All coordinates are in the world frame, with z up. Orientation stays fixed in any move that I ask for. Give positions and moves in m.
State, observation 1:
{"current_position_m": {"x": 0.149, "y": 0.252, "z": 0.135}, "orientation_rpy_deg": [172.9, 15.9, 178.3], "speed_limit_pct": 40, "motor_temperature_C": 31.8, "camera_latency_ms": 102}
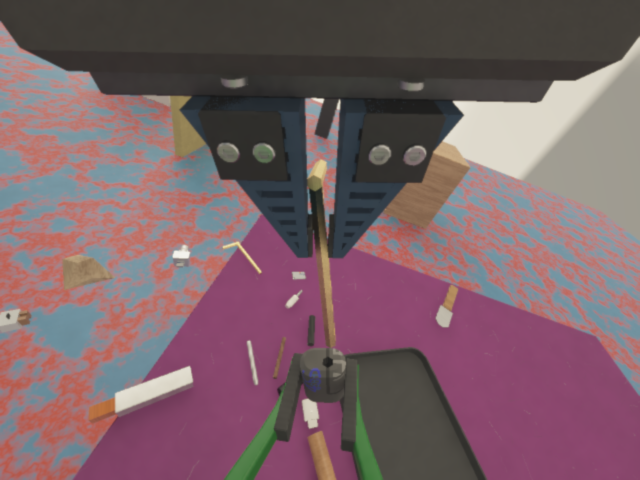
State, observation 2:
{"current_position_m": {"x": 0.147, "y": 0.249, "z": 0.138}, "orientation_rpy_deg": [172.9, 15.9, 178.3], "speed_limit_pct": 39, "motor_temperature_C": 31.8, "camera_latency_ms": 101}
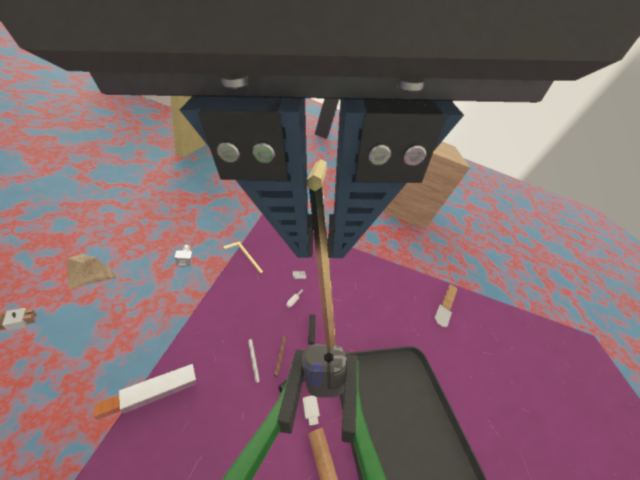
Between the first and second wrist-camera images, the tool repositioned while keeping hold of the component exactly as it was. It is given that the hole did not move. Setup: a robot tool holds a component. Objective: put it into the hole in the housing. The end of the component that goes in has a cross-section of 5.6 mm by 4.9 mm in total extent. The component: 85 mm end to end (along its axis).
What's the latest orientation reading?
[172.9, 15.9, 178.3]
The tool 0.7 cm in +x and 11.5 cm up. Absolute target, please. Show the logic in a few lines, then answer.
Now at {"x": 0.147, "y": 0.249, "z": 0.138}
Move by {"x": 0.007, "y": 0.000, "z": 0.115}
x: 0.147 + 0.007 = 0.154
y: 0.249 + 0.000 = 0.249
z: 0.138 + 0.115 = 0.253
Final answer: {"x": 0.154, "y": 0.249, "z": 0.253}
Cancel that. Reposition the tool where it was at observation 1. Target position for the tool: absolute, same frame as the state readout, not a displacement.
{"x": 0.149, "y": 0.252, "z": 0.135}
